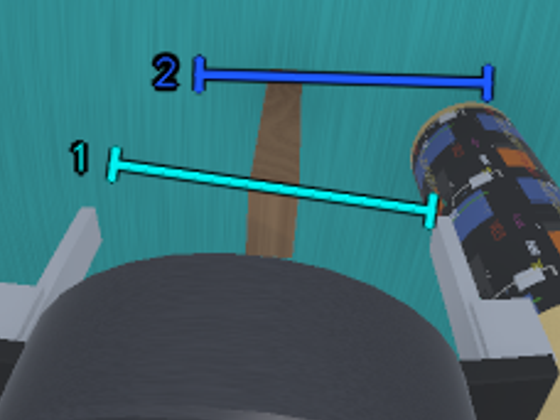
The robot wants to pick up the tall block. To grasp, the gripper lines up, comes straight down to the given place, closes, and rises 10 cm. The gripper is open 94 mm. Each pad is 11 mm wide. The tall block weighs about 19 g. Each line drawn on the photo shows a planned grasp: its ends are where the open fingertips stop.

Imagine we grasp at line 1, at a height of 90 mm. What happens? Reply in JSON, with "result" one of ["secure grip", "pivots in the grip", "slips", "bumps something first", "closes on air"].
{"result": "secure grip"}
